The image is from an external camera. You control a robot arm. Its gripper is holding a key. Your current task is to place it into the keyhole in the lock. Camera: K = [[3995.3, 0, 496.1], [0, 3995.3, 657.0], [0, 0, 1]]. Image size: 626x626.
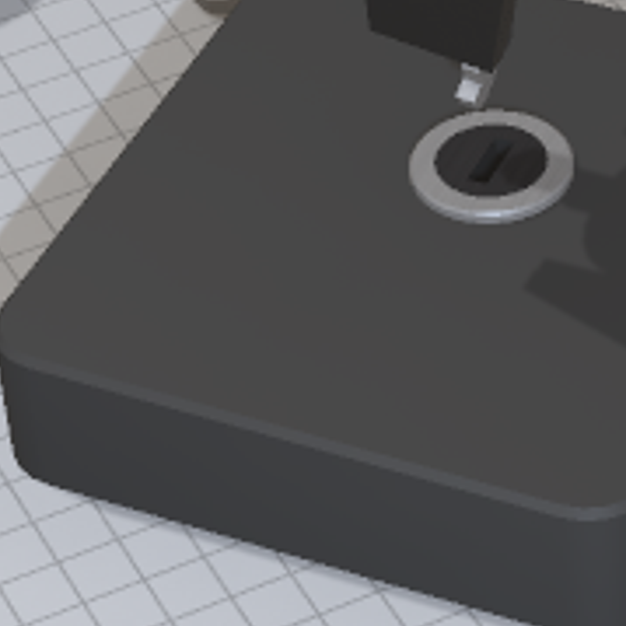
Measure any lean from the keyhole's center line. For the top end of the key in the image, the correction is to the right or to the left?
left
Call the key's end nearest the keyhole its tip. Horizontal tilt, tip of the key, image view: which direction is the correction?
Right
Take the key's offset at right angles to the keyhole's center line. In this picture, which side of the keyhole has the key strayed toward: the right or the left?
It has strayed toward the left.
